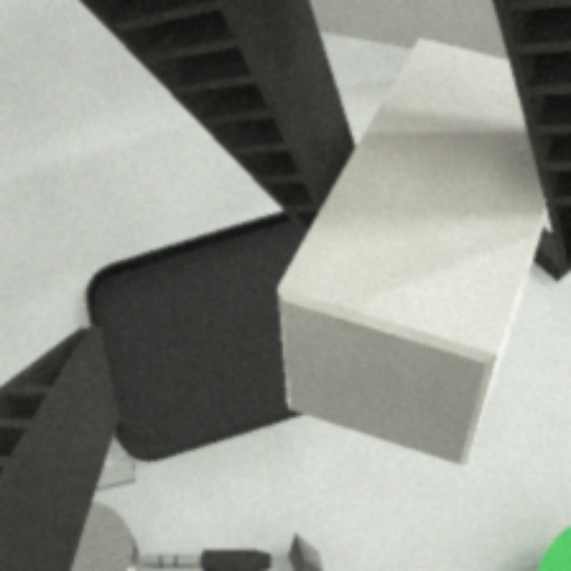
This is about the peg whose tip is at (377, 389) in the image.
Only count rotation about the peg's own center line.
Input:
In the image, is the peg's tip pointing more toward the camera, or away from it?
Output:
Toward
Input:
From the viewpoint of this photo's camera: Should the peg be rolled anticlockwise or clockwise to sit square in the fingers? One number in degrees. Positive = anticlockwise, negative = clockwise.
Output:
22
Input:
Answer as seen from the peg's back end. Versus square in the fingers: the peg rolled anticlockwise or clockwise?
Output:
Anticlockwise
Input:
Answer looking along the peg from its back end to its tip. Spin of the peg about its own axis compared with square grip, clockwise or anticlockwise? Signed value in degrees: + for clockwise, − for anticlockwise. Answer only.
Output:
-22
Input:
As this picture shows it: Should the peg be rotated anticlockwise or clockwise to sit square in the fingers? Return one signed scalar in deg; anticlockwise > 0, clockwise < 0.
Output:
22
